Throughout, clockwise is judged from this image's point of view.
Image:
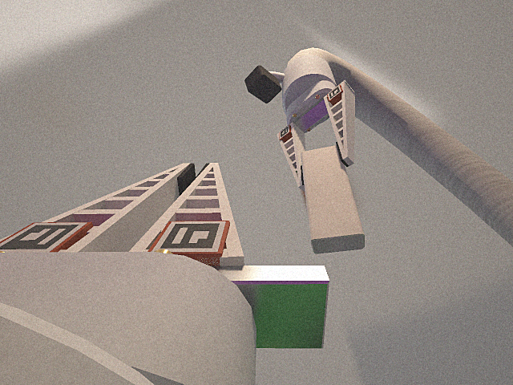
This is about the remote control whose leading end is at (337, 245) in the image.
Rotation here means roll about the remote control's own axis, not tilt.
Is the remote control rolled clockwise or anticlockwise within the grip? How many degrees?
29 degrees clockwise

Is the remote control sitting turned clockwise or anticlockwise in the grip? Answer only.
Clockwise
